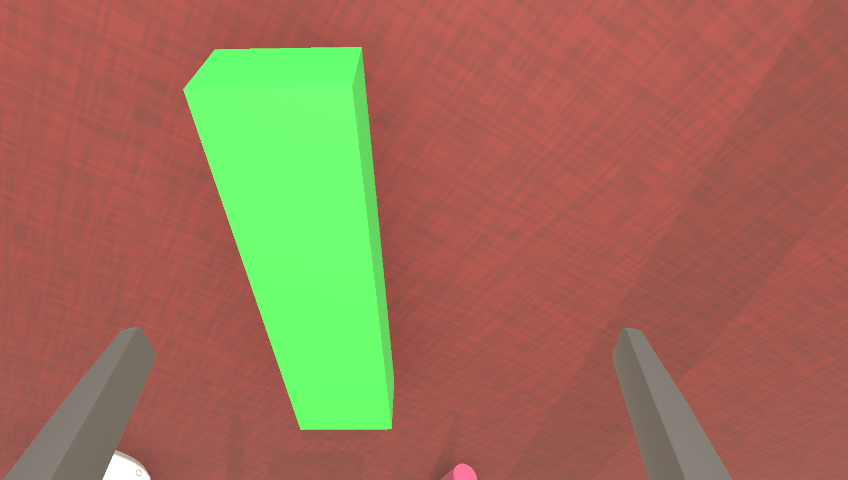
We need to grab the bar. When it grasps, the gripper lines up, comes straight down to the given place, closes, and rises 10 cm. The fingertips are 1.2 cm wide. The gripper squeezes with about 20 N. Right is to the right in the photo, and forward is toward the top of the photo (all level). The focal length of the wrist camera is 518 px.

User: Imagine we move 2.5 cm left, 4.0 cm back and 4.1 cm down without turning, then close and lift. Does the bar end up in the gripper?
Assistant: No

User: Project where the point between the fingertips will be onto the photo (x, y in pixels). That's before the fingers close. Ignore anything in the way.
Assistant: [322, 315]

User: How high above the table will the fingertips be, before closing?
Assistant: 2.9 cm

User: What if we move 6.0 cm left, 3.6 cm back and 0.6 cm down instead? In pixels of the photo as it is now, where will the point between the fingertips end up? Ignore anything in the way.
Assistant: [178, 402]

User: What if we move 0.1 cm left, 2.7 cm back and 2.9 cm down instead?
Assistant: [390, 319]
